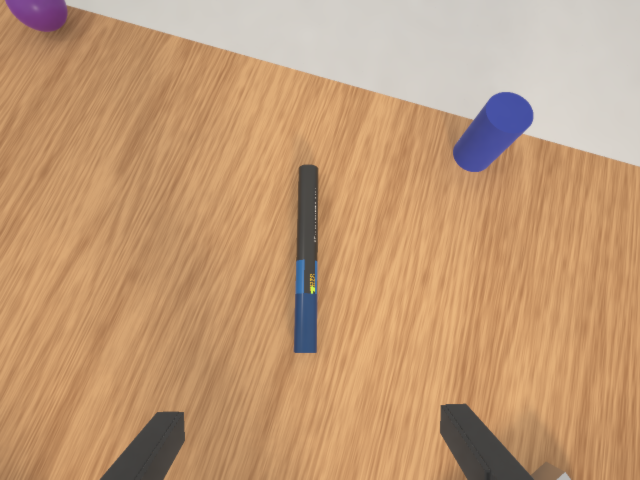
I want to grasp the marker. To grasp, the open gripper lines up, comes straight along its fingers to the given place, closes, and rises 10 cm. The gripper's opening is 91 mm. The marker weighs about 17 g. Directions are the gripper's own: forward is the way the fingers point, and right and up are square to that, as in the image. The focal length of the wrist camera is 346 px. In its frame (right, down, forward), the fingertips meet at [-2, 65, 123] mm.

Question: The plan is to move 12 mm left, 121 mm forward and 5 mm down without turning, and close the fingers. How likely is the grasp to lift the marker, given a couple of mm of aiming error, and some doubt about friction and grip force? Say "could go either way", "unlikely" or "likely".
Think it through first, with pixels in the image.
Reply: Open fingertips: [229, 326] and [358, 324]
Their height above the table: 9 mm
Way in: clear.
The fingers overlap it by 10 mm from their tips.
Width at the pads: 16 mm
Once gripped, the pads press on it about 10° from head-on.
Weight: about 17 g
Center of mass: [307, 254]
The pads can hold that.
Answer: likely
